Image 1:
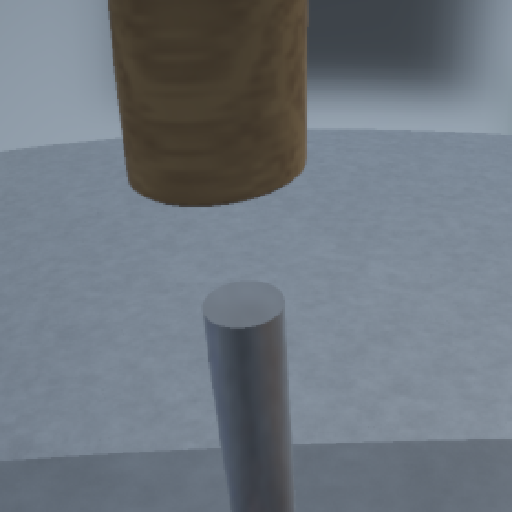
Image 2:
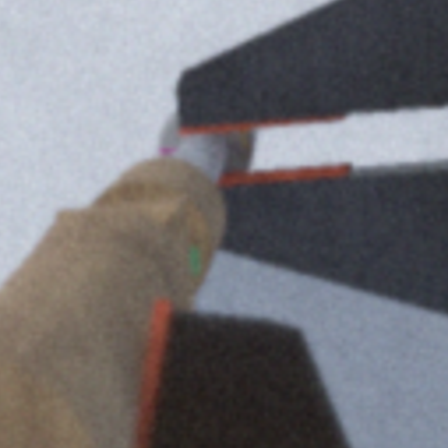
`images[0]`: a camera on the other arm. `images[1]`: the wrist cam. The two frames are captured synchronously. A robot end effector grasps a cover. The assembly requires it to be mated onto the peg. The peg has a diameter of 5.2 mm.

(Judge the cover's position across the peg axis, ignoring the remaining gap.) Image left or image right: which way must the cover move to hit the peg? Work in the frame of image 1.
Image right
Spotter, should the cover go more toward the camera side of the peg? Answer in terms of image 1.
Yes
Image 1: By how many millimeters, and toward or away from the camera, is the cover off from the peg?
1.4 mm away from the camera.
